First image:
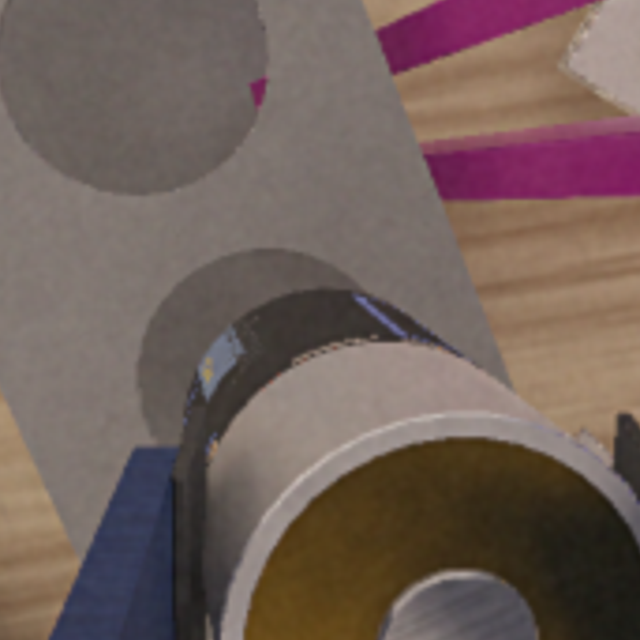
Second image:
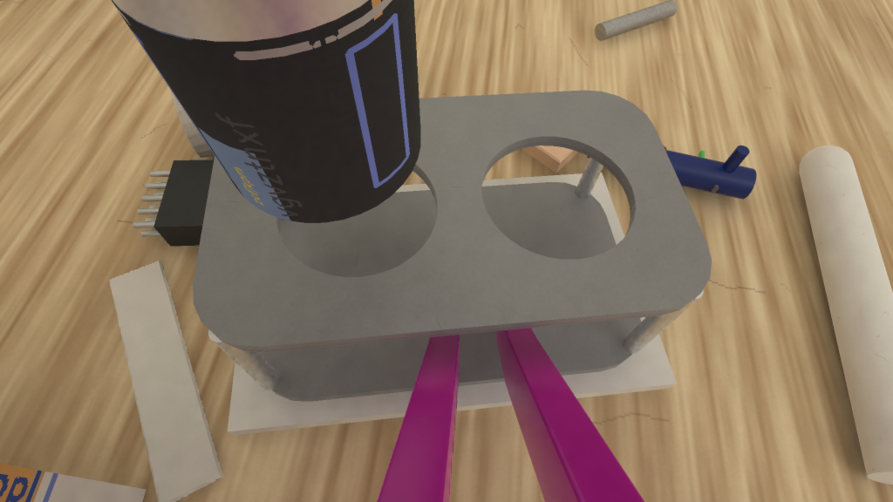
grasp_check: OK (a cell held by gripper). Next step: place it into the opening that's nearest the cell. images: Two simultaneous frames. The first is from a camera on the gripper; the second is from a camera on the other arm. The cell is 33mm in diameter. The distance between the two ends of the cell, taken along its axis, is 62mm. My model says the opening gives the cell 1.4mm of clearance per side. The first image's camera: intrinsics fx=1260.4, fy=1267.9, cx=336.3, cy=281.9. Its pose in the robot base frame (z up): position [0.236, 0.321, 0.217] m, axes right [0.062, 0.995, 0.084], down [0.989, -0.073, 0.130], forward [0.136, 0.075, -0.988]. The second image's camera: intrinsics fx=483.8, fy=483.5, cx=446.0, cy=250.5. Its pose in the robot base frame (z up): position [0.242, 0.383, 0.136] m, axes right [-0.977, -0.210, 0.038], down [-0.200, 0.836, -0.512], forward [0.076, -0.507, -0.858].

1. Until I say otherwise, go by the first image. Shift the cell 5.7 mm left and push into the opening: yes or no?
No. Tilt the cell's tail end 4 degrees left, pivoting on its tip. Then make that move, and slide it straight in.
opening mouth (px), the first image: (268,378)
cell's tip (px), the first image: (323,428)
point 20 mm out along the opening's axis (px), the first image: (273,412)
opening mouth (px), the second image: (358,206)
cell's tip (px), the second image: (325,141)
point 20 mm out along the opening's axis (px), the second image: (345,144)
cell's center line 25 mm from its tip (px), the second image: (282,11)
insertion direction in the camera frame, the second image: [-0.04, 0.51, 0.86]
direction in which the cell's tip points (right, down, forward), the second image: [-0.01, 0.45, 0.89]
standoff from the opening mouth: 26.4 mm
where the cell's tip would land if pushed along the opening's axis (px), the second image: (346,226)
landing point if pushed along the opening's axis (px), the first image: (309,381)
